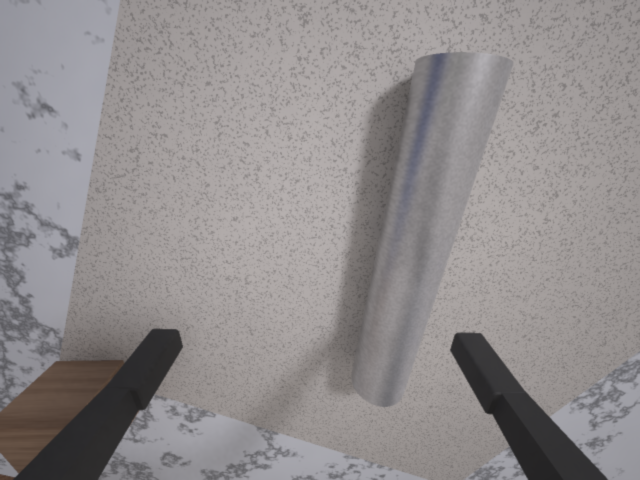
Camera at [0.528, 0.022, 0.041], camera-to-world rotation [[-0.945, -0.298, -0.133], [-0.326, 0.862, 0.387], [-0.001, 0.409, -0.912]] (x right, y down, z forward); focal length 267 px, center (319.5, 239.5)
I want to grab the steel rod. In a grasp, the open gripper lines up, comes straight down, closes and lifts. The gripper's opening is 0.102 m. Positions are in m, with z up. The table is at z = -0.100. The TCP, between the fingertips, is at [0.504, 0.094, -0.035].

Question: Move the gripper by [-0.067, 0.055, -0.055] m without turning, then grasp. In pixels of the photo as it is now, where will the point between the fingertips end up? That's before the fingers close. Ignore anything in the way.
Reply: [385, 361]

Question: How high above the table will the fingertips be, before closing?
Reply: 0.010 m

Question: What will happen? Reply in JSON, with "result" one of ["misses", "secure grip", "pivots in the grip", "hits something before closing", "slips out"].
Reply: {"result": "pivots in the grip"}

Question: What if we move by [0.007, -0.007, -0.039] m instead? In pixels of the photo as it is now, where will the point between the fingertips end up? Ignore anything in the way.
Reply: [310, 266]

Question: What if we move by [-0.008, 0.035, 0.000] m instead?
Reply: [308, 401]

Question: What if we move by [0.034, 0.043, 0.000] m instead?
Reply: [208, 393]

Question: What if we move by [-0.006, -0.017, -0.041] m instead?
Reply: [340, 256]

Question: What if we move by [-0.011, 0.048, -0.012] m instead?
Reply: [306, 397]

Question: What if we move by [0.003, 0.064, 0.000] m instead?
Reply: [267, 436]

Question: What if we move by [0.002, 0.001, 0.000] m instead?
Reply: [311, 341]
